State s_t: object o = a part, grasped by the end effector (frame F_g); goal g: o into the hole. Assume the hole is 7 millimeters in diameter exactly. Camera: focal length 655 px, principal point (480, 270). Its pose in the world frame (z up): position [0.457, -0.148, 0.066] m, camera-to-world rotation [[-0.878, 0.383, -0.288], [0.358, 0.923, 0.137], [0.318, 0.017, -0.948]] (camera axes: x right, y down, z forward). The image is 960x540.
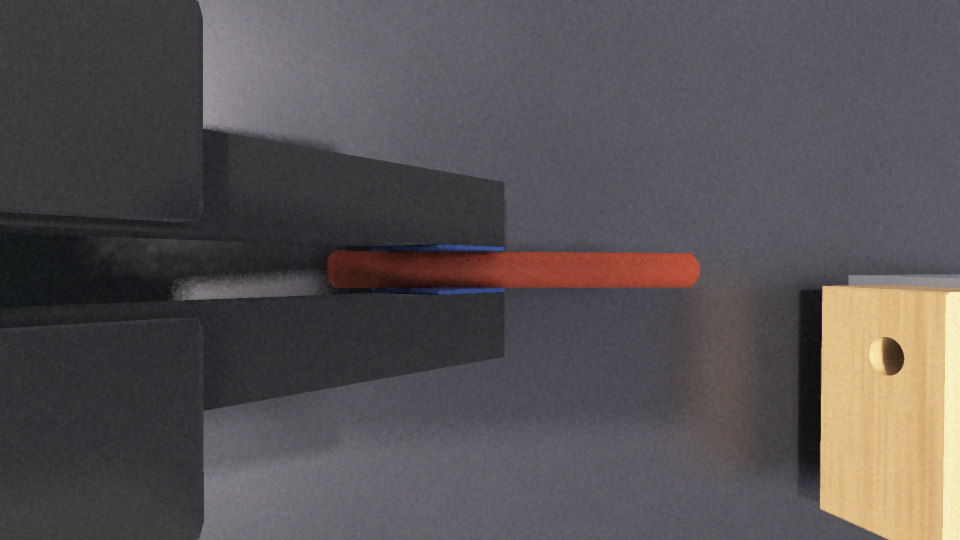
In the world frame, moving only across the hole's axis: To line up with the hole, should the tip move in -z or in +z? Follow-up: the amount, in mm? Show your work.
Move down in the image ≈ 16.2 mm, along [0.38, 0.92, 0.10]
Move away from the camera ≈ -6.4 mm, along [0.04, 0.10, -0.99]
z: 16.2 × 0.1 + -6.4 × -0.99 = 8.0 mm
Answer: +z, 8.0 mm
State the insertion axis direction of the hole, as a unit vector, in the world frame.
[-0.93, 0.38, 0.00]
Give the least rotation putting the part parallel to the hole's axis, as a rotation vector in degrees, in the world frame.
[-4, -9, 0]
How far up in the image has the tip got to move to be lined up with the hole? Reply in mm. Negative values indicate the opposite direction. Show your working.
Tip at (694, 270), hole at (886, 356)
Gap along the axis ≈ 35.0 mm
Pushed straight in, it lands at (849, 269)
Its miss has a component of 87.8 px up in the image
Scale that way ≈ 5.41 px/mm
Offset = 87.8 / 5.41 = 16.2 mm
Answer: -16.2
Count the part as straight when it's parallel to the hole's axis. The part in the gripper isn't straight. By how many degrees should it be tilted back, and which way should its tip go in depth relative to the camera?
10°, tip away from the camera
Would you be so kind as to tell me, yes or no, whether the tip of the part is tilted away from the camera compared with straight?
No
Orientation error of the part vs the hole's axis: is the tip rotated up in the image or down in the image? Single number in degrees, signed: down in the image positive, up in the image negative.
1
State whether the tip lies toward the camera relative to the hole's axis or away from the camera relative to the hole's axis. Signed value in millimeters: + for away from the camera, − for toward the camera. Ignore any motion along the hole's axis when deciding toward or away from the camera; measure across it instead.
6.4
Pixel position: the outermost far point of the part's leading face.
(689, 271)
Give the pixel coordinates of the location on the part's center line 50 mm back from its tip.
(406, 269)
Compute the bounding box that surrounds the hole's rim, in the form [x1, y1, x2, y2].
[869, 336, 904, 375]
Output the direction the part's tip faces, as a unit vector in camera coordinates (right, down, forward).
[0.99, 0.00, 0.15]
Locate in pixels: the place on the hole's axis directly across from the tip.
(725, 366)
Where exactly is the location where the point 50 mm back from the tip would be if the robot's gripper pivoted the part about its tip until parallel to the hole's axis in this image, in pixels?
(413, 271)
